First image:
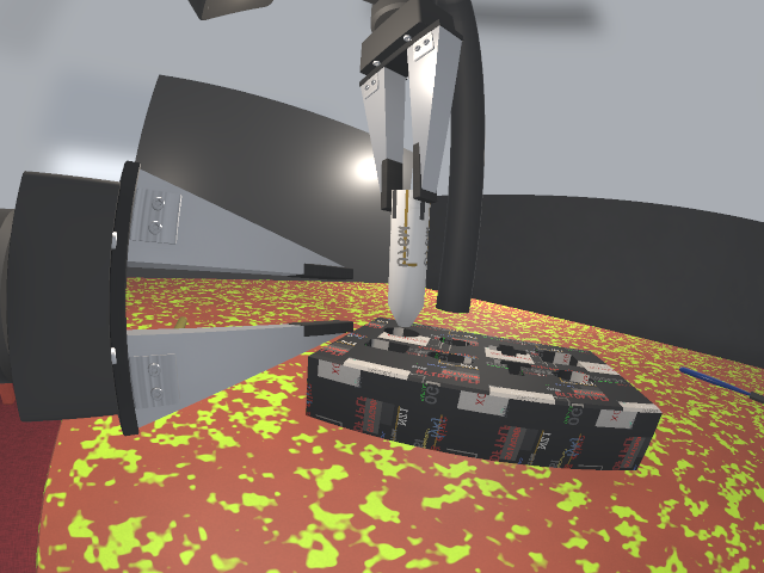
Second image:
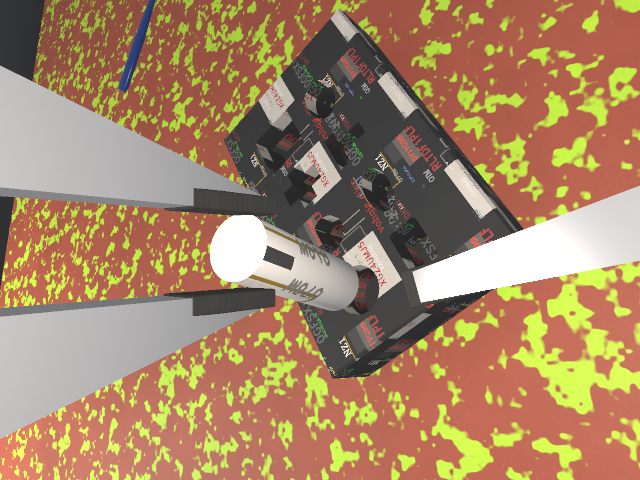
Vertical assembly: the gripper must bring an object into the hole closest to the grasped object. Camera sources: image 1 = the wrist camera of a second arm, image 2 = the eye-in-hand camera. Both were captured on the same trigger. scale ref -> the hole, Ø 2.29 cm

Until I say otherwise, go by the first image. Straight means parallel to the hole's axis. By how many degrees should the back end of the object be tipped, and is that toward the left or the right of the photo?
4.0°, toward the right.
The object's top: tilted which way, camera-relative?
Toward the camera.
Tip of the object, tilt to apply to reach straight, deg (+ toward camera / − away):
8.9°
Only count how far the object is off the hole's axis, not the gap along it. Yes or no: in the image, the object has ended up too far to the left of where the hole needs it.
No
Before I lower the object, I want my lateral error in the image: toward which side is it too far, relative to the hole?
The right.
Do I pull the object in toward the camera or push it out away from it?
Pull it in toward the camera, 1.9 mm.
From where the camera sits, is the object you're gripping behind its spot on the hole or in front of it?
Behind
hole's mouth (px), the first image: [401, 332]
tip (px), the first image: [404, 324]
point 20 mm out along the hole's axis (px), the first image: [406, 300]
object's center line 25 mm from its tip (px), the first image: [406, 286]
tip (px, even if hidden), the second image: [348, 290]
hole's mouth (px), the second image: [357, 289]
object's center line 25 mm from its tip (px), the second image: [322, 280]
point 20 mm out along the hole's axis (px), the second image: [332, 284]
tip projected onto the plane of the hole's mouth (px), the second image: [353, 291]
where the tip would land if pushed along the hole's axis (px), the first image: [403, 331]
